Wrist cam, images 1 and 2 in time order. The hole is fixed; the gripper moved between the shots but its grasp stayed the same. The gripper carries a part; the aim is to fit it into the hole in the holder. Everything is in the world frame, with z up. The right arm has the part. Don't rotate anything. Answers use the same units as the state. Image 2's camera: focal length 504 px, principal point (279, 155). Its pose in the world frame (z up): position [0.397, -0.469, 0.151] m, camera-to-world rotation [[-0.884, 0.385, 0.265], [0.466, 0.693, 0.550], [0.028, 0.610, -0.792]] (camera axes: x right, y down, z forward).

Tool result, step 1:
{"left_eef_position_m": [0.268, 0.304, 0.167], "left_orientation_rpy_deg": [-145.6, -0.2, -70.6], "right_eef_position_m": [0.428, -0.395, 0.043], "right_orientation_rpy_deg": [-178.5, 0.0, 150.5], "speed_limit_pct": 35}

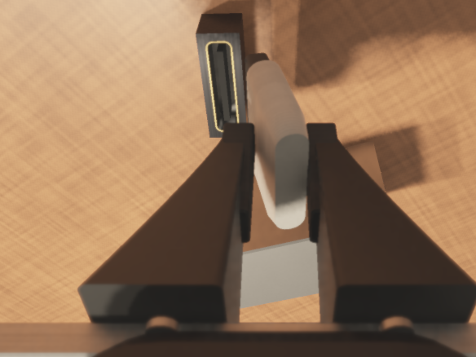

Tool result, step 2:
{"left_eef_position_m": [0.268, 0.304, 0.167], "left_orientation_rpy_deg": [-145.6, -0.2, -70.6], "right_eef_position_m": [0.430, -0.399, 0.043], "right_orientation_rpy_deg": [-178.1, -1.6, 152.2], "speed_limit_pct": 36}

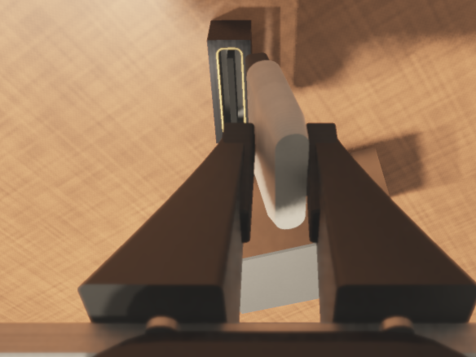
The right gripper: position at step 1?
[0.428, -0.395, 0.043]
